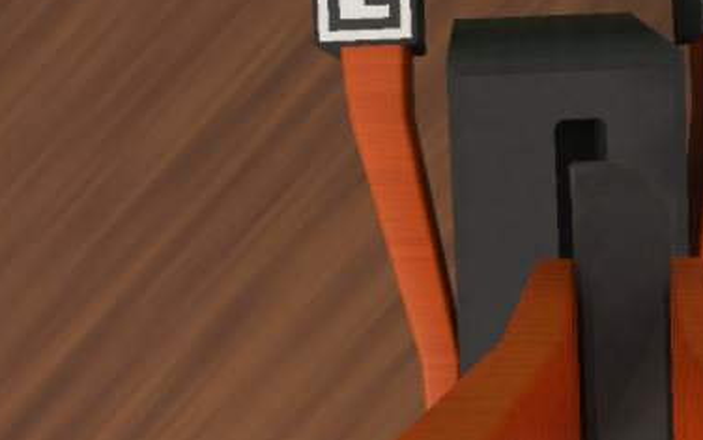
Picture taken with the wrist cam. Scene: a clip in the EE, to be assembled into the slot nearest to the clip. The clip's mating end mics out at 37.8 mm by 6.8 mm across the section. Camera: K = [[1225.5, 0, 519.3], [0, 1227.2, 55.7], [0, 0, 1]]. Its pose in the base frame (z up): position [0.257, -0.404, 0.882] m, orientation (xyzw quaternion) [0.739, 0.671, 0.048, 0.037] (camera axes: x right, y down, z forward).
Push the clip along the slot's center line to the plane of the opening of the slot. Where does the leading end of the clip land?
(583, 238)

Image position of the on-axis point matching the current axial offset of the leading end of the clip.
(597, 284)

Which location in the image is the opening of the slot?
(584, 241)

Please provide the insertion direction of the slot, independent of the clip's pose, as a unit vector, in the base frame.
[-0.01, -0.01, -1.00]

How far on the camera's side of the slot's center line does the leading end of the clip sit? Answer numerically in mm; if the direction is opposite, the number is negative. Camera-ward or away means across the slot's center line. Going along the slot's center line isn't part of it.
+0.5

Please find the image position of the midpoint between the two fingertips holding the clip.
(623, 354)

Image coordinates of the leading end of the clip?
(597, 280)

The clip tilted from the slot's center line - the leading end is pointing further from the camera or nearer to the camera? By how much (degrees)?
0 deg

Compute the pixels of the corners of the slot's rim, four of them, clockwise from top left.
(553, 119), (606, 117), (613, 359), (562, 362)

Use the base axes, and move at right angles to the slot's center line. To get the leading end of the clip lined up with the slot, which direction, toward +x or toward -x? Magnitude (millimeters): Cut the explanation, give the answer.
0.5 mm +x

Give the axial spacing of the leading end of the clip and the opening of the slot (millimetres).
22.0

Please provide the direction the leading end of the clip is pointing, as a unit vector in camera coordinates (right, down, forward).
[-0.04, -0.12, 0.99]
